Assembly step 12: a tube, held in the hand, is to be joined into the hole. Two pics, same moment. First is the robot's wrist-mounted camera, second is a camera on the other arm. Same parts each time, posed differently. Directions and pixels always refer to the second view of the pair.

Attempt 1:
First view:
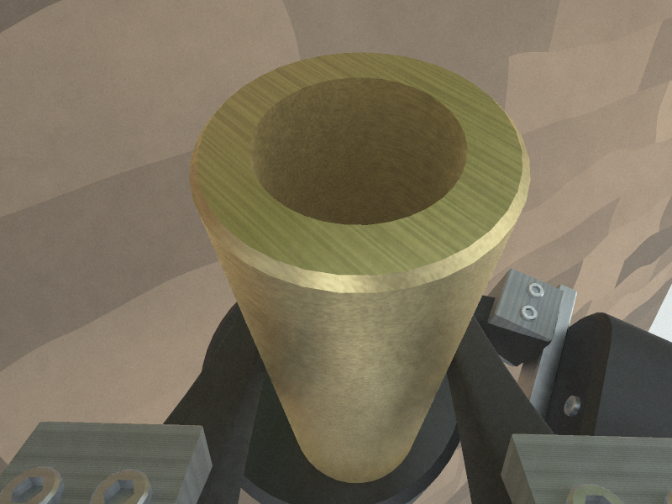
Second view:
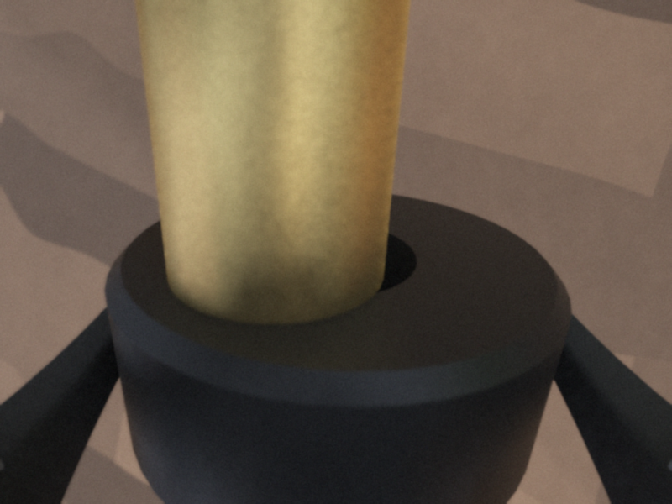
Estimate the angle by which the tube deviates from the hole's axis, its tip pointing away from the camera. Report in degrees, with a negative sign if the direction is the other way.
0
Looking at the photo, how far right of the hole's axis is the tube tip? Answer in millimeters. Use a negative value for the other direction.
-6
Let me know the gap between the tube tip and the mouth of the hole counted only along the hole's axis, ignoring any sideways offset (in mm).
0

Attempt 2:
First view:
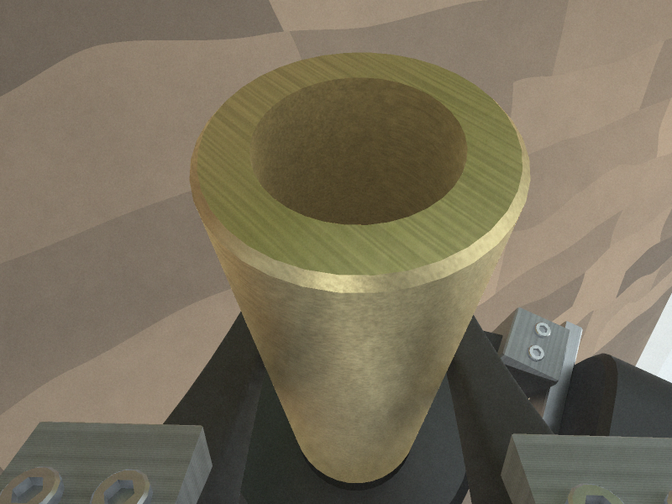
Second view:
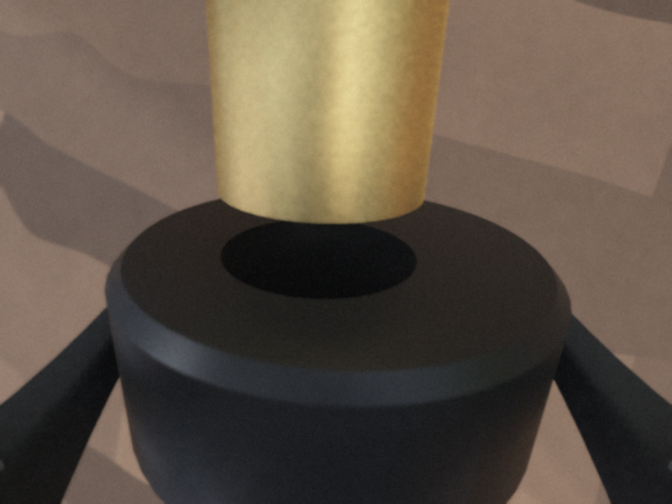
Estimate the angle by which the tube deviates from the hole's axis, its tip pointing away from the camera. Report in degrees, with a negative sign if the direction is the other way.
0
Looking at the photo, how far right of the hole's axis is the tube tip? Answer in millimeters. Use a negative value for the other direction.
0
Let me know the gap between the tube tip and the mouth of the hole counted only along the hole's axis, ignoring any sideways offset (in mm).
10
